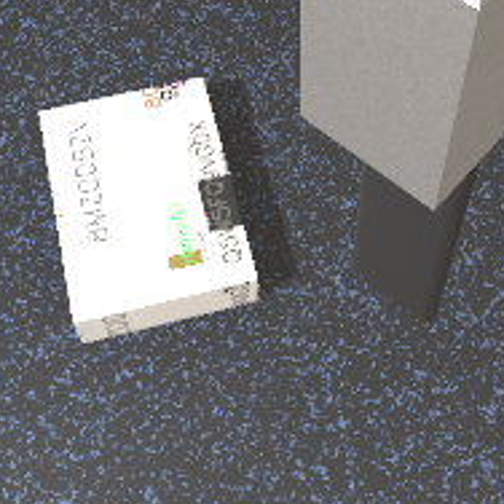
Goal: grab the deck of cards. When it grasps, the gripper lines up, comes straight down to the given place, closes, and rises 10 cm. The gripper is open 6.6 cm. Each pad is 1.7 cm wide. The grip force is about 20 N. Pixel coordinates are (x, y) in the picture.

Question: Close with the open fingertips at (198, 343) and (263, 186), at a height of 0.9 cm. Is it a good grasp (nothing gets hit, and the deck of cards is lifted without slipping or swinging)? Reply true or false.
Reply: false
